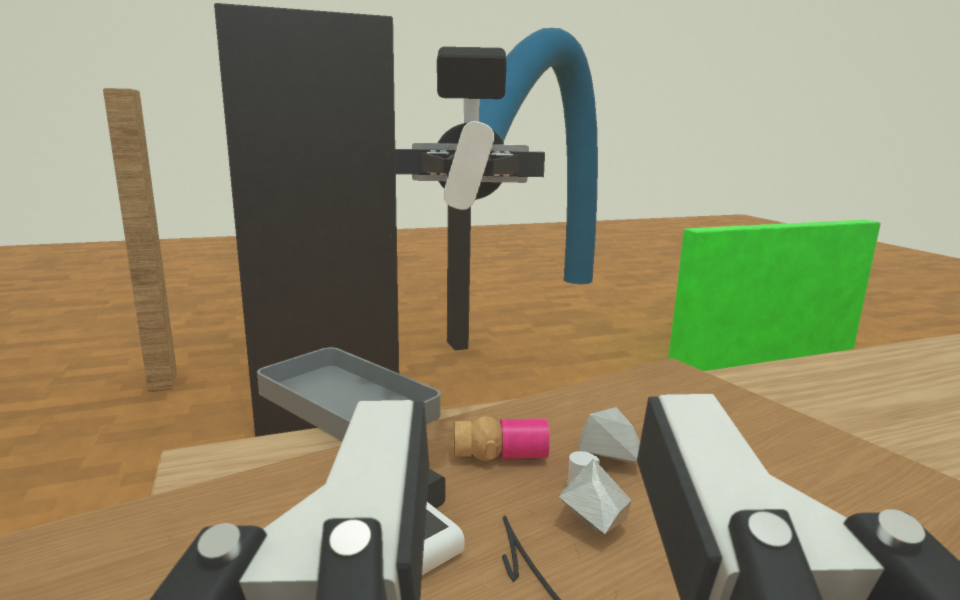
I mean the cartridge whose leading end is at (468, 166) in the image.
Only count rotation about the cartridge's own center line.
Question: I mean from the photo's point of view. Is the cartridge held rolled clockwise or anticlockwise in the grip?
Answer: clockwise
